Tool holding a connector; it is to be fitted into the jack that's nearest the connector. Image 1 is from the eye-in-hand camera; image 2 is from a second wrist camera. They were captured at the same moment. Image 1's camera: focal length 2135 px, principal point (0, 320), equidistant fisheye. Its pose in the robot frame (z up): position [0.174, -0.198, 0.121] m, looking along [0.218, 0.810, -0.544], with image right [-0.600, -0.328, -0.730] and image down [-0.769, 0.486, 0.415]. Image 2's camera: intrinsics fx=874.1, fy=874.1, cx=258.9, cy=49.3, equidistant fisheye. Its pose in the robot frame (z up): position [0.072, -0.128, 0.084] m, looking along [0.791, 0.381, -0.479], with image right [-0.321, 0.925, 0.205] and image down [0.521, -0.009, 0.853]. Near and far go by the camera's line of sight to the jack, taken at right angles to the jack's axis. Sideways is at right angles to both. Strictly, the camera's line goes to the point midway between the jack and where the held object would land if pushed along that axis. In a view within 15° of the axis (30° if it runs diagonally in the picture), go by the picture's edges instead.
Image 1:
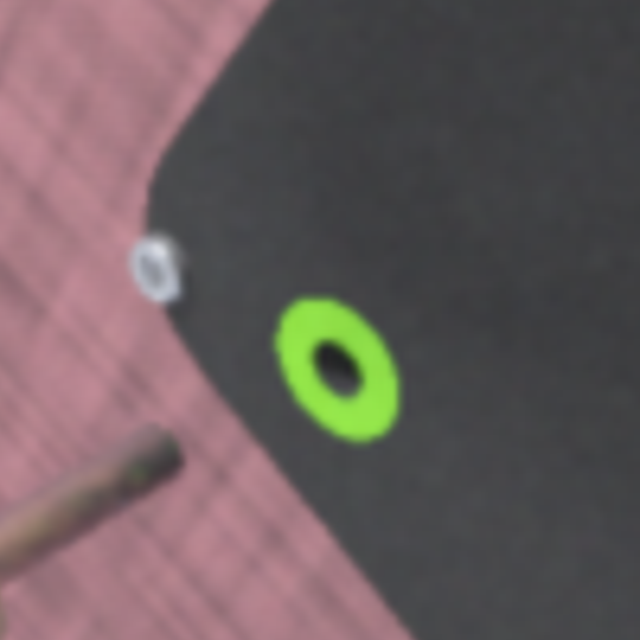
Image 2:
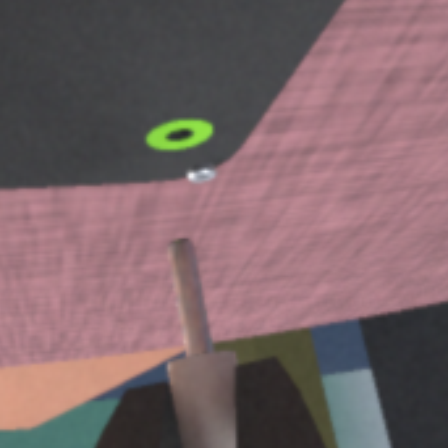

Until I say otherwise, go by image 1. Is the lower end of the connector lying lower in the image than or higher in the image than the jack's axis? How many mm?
higher, 1.9 mm

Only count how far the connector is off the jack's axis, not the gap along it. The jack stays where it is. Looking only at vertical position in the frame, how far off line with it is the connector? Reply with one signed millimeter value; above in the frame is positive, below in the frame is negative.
+1.9 mm

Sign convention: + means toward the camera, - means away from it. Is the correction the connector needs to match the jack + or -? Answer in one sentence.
The correction is -.

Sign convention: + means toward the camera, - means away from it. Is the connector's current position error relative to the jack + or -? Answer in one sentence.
The error is +.

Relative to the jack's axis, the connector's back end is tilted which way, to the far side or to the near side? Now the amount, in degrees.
0°

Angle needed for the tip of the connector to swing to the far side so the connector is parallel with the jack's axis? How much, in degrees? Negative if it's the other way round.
0
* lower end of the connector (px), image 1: (167, 446)
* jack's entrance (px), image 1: (337, 369)
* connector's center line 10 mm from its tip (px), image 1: (50, 519)
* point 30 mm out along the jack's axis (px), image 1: (14, 585)
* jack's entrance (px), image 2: (179, 134)
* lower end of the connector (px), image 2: (179, 241)
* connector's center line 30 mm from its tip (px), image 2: (216, 440)
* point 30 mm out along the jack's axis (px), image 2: (216, 322)
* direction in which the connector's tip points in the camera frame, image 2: [-0.20, -0.86, 0.46]
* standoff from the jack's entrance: 16.8 mm
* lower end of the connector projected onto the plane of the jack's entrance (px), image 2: (161, 139)
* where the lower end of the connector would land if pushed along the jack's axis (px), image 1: (340, 333)

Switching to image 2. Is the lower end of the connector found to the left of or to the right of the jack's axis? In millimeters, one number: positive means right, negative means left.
-2.9

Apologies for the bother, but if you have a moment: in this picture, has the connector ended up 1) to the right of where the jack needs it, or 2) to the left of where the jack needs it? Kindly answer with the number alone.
2
